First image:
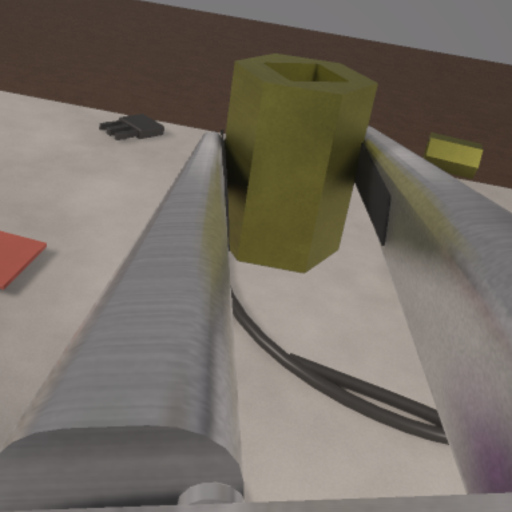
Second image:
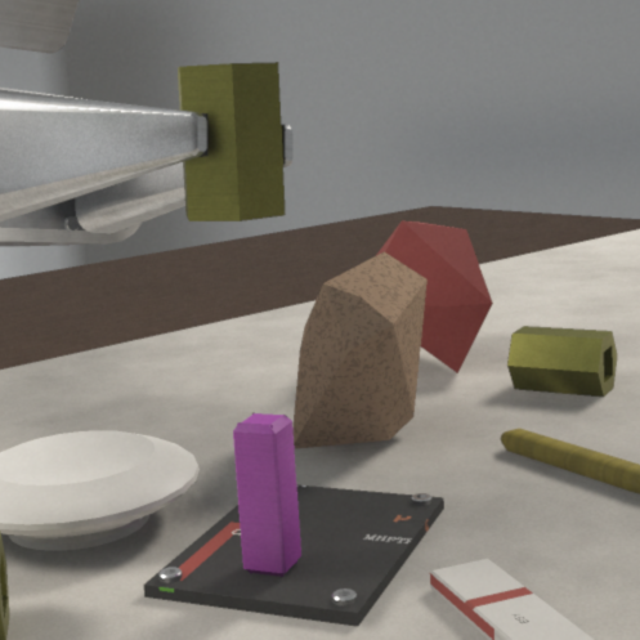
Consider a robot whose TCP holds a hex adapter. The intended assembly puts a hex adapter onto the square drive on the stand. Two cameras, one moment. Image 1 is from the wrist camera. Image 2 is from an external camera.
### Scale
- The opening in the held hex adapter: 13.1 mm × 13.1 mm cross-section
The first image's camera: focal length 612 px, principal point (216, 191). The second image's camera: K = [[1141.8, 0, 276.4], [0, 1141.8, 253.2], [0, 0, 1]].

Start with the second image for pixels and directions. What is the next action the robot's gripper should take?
Shift the hex adapter 3 mm right and 6 mm away from the camera. Then push it straight on.
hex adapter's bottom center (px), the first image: (275, 239)
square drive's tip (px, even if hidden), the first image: (211, 425)
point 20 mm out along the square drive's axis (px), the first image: (222, 367)
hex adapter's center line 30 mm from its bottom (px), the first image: (298, 112)
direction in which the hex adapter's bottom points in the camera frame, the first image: [-0.11, 0.89, 0.43]
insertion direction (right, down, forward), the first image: [-0.14, 0.89, 0.44]
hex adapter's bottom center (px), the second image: (234, 215)
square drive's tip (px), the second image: (262, 418)
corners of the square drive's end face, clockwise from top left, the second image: (236, 423), (252, 412), (287, 414), (272, 425)
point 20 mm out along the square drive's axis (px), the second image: (256, 346)
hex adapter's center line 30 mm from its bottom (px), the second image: (228, 98)
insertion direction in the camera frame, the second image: [0.07, 0.99, 0.15]
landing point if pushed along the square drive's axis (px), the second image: (250, 426)
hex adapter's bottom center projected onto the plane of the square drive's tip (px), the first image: (236, 421)
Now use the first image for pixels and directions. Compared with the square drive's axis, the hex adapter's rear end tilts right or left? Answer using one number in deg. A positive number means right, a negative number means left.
-1
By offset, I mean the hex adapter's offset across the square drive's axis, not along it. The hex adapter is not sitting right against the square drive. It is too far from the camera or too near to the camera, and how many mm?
Too far from the camera, by 3 mm.
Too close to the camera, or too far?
Too far.
